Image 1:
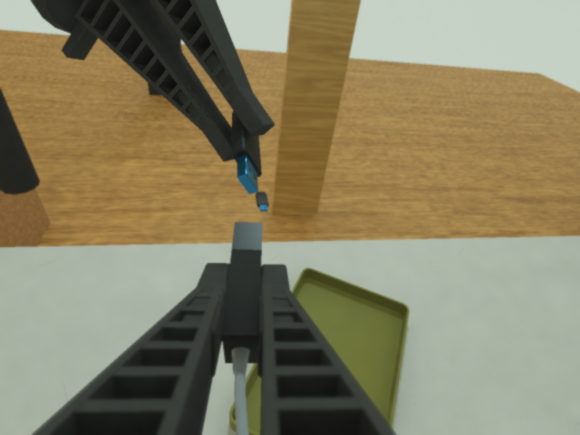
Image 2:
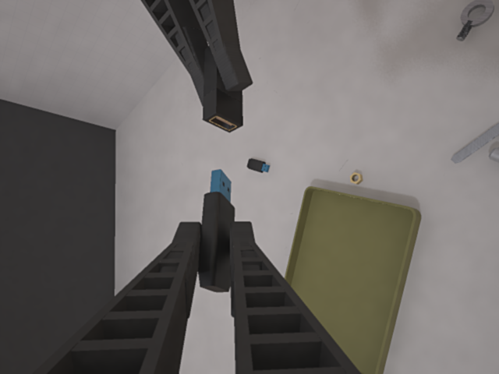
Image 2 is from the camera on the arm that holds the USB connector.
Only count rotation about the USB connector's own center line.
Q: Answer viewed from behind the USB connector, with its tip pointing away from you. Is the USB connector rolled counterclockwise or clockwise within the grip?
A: Counterclockwise
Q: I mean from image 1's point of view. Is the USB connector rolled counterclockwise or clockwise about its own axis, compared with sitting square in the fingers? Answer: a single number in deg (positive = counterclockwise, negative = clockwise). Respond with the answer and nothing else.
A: -22
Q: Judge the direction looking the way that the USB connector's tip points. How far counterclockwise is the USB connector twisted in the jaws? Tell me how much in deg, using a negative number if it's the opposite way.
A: 22
